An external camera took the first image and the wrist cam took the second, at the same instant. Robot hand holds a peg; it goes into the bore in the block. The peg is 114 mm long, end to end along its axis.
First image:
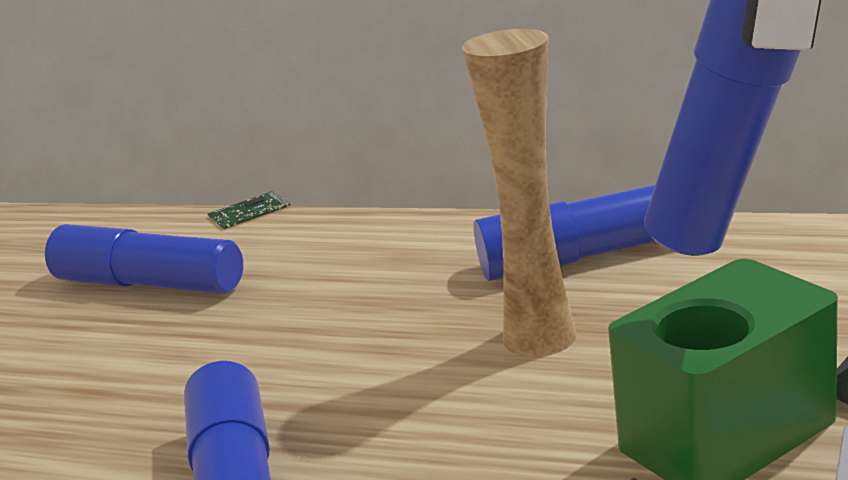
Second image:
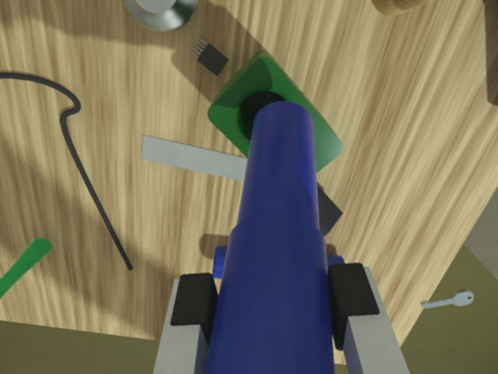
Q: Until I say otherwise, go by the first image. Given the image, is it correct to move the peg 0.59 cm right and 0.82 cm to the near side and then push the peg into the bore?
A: No. Swing the peg's tail end 18.8 deg left and 5.1 deg to the far side, pivoting on its tip. Then make that move, and slide it straight in.
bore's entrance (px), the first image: (702, 323)
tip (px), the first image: (681, 235)
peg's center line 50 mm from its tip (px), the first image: (724, 112)
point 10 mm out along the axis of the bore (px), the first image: (701, 299)
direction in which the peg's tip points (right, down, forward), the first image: [-0.16, 0.82, 0.55]
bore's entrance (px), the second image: (264, 119)
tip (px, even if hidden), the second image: (283, 125)
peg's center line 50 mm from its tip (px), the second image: (278, 203)
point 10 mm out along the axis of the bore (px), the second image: (264, 124)
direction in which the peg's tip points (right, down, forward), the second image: [0.11, -0.72, 0.69]
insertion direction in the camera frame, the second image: [0.02, -0.46, 0.89]
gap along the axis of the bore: 3.15 cm
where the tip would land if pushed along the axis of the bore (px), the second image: (278, 109)
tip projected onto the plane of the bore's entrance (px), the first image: (685, 312)

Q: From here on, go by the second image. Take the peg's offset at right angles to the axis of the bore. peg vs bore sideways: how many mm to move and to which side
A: 8.2 mm, left

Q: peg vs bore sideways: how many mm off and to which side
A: 8.2 mm, right
